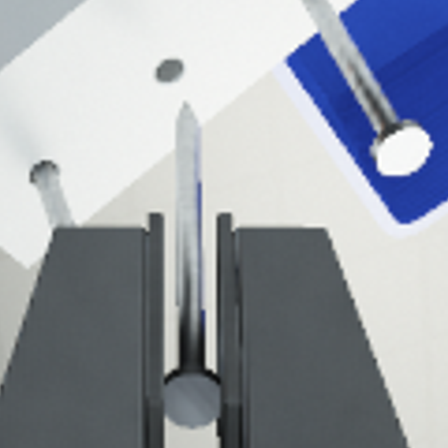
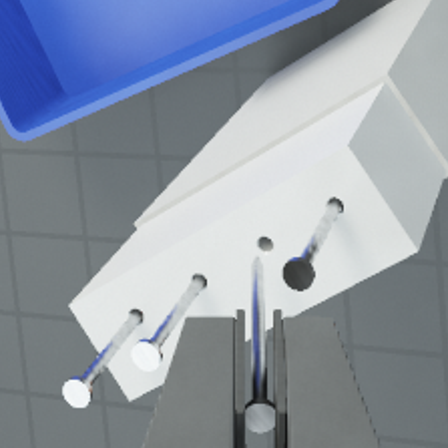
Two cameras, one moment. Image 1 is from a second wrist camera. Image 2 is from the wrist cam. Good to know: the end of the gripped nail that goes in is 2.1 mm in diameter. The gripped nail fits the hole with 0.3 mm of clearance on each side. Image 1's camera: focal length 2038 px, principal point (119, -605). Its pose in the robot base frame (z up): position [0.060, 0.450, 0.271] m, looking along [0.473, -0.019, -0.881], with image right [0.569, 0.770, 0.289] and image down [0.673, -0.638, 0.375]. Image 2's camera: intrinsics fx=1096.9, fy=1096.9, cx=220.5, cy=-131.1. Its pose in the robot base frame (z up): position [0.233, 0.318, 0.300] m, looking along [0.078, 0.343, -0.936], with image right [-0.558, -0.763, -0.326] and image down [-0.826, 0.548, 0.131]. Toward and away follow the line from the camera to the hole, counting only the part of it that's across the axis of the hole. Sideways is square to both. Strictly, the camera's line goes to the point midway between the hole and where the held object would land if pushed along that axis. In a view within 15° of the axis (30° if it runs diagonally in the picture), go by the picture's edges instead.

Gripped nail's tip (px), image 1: (186, 101)
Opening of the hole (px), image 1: (169, 71)
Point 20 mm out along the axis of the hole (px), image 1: (245, 233)
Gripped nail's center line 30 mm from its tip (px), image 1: (191, 342)
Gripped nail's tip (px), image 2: (257, 255)
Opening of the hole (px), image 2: (265, 245)
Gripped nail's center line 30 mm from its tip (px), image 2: (259, 386)
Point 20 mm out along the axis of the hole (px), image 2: (227, 304)
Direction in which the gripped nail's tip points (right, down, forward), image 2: [0.02, -0.27, 0.96]
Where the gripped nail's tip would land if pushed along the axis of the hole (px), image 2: (264, 244)
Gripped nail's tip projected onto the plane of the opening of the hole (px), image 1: (172, 71)
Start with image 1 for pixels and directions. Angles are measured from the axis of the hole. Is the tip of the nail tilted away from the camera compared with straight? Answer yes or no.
yes
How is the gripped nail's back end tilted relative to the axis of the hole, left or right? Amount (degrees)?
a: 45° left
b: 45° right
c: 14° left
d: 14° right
c
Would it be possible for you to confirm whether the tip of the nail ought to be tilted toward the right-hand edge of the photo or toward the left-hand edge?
It ought to be tilted toward the left-hand edge.
